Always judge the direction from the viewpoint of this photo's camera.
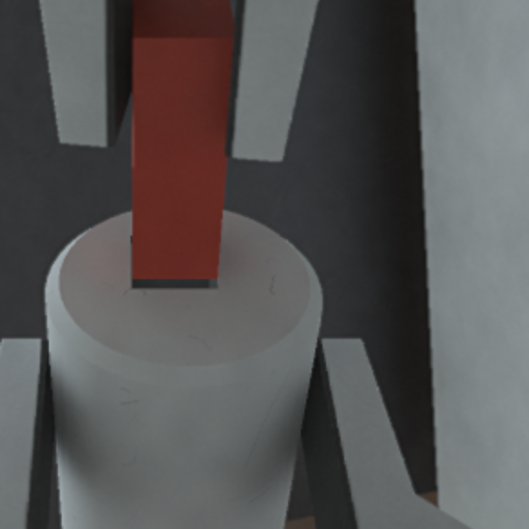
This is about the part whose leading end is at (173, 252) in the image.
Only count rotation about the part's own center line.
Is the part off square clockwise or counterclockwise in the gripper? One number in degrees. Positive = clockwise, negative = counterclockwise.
-9
